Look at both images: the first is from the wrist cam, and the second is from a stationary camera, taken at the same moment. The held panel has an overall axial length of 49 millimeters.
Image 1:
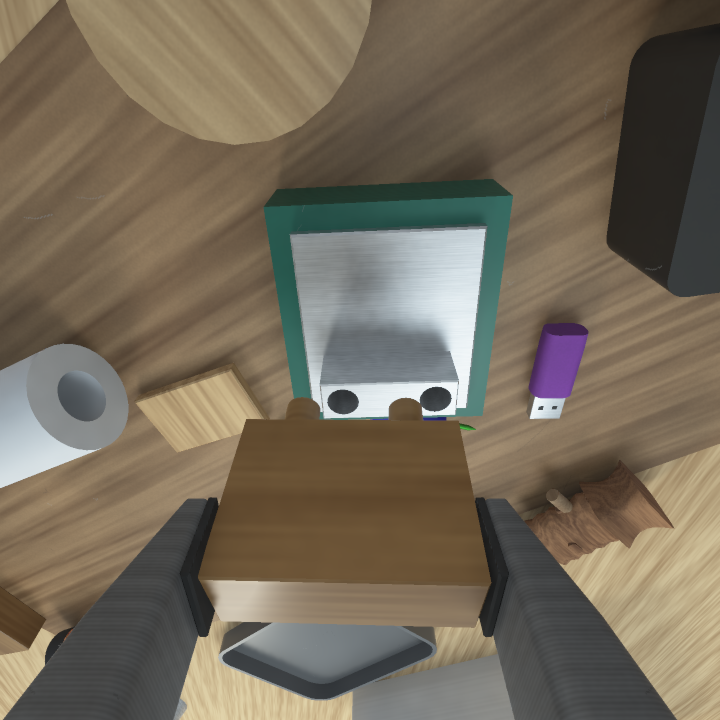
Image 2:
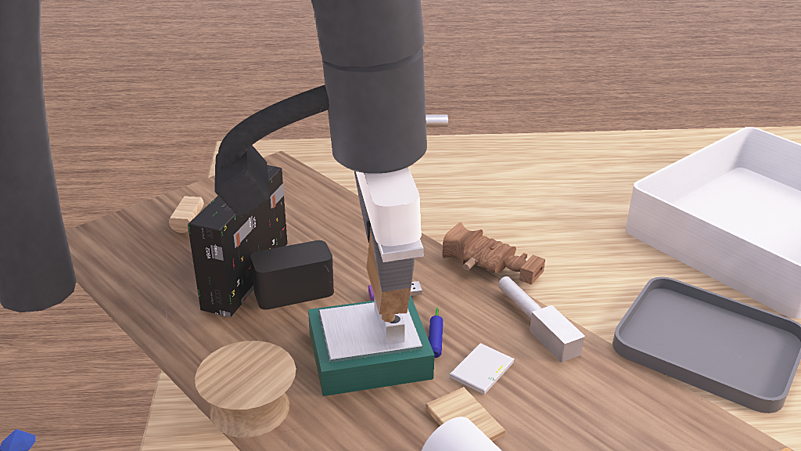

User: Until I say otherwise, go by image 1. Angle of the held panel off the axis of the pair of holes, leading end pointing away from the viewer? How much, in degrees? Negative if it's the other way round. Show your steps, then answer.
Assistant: If it were straight, the held panel would be seen about 40° from end-on
It's seen about 45° from end-on
Its tail end leans 45 - 40 = 5° away from the viewer, so its leading end points toward the viewer
=> -5

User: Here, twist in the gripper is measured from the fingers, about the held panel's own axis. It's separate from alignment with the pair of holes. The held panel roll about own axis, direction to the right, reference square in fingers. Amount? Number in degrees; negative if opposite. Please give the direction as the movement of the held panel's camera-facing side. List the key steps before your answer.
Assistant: Across its leading end, its midline runs from (288, 407) to (421, 408)
Square in the fingers, that would run from (288, 406) to (421, 409)
So it's rolled about 1° to the left
=> -1

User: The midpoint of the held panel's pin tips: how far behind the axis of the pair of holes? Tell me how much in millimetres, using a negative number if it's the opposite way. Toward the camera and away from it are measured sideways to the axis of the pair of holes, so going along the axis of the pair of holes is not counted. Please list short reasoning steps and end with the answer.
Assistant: Image 1: leading end at (354, 407), pair of holes at (389, 400)
Image 2: leading end at (384, 305), pair of holes at (389, 306)
Let g be the gap along the axis, d the offset away from image 1's camera, and s the offset to the right in image 1
s ≈ -9.6 mm
In image 1 it looks 1.2 mm out along the axis: 0.63 g + 0.78 d + 0.05 s = 1.2
In image 2 it looks -3.3 mm across the axis (right is positive): 0.98 d - 0.21 s = -3.3
Solving: g = 9.4 mm, d = -5.4 mm
=> -5.4

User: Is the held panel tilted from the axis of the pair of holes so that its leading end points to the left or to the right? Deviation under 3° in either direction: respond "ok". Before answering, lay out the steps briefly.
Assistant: Leading end at (354, 407)
30 mm back along its center line: (349, 509)
If it were straight, that would be at (351, 500)
The difference has a component of 3.4 px to the left
At about 4.77 px/mm, that's 3.4 / 4.77 = 0.7 mm
Its tail end leans asin(0.7 / 30) = 1° that way, so its leading end points to the right
=> ok

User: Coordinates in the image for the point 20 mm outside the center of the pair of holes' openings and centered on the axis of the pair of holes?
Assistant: (393, 450)

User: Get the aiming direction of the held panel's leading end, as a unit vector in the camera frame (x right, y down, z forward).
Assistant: [0.03, -0.62, 0.78]

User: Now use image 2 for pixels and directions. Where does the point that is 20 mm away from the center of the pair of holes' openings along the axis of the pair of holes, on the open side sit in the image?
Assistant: (389, 282)

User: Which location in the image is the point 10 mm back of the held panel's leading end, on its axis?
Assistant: (385, 293)

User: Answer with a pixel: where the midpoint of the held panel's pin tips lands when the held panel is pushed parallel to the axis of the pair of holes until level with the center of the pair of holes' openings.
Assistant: (384, 316)

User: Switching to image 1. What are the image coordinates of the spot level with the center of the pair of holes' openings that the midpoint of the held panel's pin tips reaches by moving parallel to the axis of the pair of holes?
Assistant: (355, 386)

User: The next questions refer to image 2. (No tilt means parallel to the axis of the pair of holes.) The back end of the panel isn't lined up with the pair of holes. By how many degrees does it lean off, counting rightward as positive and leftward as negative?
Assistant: +6°

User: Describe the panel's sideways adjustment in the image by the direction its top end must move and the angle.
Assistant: Left, 6°
